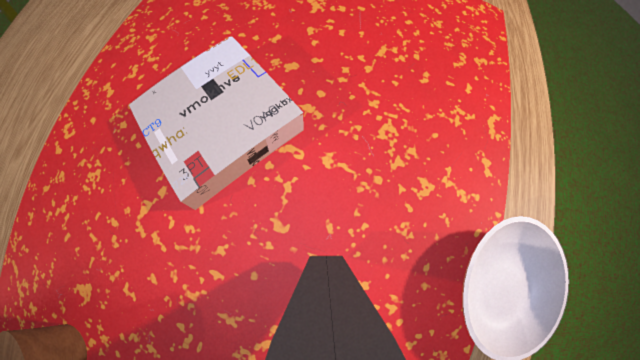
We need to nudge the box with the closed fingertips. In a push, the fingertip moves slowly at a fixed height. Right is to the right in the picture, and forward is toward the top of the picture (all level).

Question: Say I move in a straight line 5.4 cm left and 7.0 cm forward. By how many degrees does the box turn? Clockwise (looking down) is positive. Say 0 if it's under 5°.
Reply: 0
